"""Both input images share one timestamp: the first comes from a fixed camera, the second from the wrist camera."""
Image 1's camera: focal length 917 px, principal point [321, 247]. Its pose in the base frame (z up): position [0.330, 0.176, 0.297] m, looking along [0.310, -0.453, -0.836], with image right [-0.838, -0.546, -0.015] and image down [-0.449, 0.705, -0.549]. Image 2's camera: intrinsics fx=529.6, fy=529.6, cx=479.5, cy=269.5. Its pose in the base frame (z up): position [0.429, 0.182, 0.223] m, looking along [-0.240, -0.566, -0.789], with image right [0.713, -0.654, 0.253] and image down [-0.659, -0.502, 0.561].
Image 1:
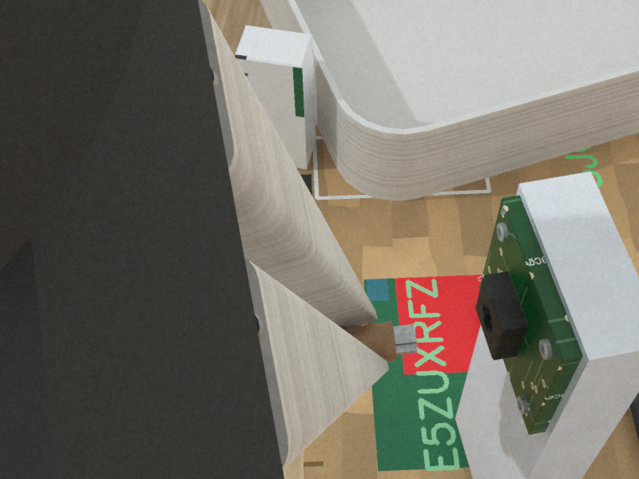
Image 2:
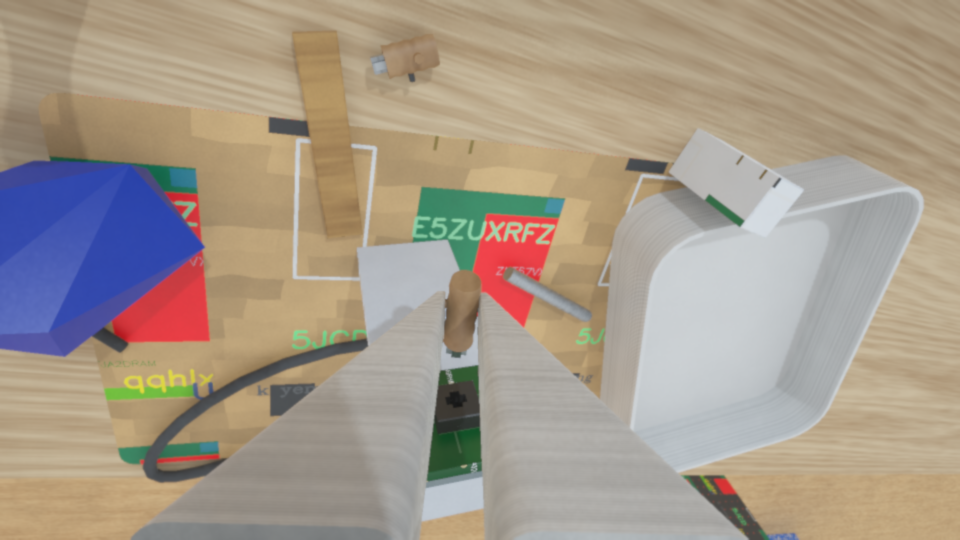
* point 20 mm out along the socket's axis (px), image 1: [402, 334]
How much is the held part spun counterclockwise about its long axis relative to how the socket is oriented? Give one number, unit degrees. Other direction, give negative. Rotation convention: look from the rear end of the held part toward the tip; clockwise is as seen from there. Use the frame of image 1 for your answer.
-14.5
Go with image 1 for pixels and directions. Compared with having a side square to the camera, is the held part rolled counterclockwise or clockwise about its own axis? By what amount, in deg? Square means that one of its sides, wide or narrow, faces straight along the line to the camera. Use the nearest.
counterclockwise, 12.3°
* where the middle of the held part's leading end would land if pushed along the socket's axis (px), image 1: [484, 325]
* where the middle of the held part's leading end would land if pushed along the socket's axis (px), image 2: [454, 389]
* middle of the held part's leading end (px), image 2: [456, 351]
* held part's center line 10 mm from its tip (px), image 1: [372, 343]
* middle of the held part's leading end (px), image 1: [415, 338]
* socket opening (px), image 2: [456, 399]
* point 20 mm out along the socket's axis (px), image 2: [458, 352]
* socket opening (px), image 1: [487, 318]
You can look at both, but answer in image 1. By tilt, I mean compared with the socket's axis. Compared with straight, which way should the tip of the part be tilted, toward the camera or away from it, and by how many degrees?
Away from the camera, 5.0°
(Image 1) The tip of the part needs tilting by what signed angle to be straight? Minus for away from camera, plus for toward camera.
-5.0°
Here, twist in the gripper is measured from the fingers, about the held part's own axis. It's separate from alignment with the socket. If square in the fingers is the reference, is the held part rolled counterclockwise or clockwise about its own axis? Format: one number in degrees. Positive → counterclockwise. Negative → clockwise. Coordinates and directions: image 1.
0.2
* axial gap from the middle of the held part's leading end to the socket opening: 16.7 mm
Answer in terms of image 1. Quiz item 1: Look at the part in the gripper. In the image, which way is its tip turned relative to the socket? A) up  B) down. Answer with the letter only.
B
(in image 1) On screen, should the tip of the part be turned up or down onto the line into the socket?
up
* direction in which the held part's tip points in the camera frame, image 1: [0.99, -0.12, 0.00]
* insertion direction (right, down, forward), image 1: [0.98, -0.17, 0.09]
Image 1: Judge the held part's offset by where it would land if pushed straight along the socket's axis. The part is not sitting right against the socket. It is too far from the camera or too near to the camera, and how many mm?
Too far from the camera, by 3.8 mm.
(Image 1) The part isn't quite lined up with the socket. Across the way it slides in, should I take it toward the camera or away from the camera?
toward
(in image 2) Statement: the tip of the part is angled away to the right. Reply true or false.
false
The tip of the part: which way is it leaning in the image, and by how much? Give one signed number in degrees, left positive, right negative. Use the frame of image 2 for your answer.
4.5°
